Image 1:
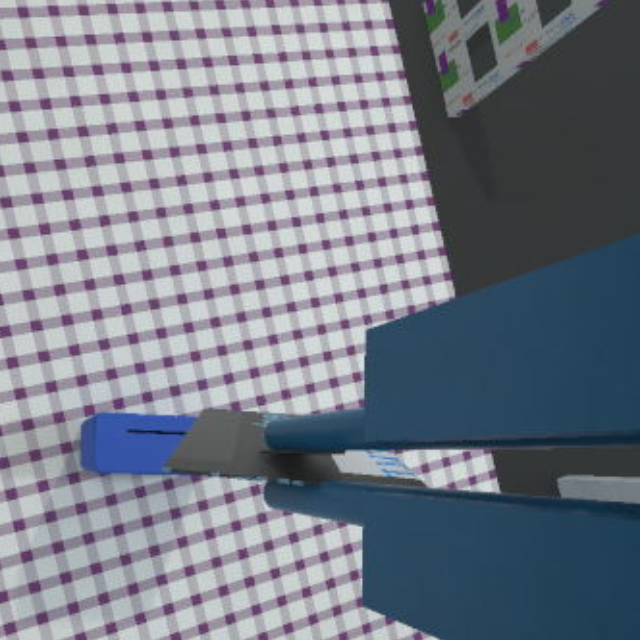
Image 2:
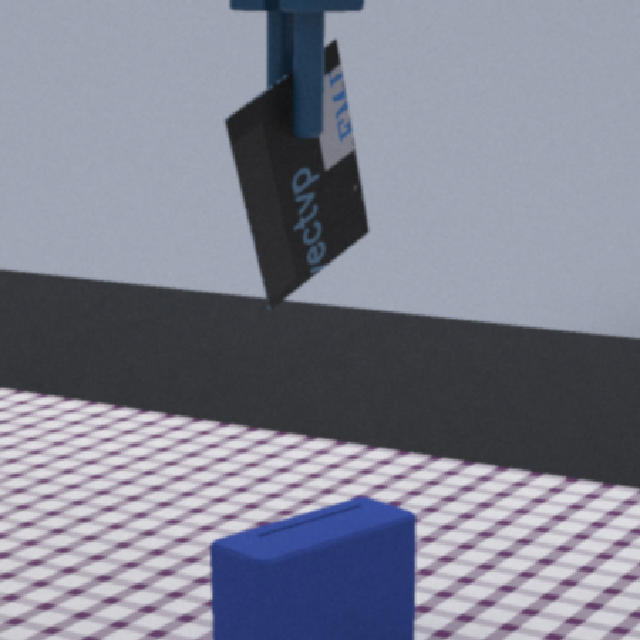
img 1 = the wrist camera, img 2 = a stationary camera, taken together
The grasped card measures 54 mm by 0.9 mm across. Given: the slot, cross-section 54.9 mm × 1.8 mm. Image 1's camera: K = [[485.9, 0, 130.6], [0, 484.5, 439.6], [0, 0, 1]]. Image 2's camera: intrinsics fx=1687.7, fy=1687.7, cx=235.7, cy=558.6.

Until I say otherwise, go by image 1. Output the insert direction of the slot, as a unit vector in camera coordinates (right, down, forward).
[-0.22, 0.03, 0.97]
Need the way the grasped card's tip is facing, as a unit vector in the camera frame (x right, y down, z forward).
[0.25, -0.22, 0.94]
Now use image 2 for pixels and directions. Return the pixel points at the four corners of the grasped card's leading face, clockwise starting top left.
[271, 307], [365, 233], [367, 234], [273, 308]
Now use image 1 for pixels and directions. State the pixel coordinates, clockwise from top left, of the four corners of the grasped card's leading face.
[207, 408], [350, 417], [350, 420], [207, 410]
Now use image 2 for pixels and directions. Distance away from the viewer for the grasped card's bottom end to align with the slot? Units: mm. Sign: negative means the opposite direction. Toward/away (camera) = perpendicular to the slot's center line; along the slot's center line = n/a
-7.7
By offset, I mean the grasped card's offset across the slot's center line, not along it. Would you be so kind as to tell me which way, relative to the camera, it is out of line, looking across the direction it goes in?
Away from the camera
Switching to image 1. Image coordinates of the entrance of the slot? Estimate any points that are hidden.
[174, 433]
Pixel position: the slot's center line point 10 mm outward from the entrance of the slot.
[180, 432]
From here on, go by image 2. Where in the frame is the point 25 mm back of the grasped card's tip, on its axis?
[309, 218]
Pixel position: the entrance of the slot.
[311, 520]
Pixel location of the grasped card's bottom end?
[320, 270]
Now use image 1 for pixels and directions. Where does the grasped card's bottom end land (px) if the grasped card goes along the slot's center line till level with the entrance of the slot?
[188, 428]
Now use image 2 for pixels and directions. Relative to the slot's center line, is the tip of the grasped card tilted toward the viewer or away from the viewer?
away
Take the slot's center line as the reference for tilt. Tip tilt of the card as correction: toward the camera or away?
As correction, the tip should be tilted 30° toward the camera.
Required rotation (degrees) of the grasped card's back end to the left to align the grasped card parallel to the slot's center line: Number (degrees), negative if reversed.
-9
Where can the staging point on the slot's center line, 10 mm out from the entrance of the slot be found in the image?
[310, 496]
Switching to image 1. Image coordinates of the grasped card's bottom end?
[276, 414]
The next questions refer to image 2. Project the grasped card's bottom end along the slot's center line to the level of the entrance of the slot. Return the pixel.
[321, 514]
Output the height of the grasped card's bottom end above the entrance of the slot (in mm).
97.9 mm
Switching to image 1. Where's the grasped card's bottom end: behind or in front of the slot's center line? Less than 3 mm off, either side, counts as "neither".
behind
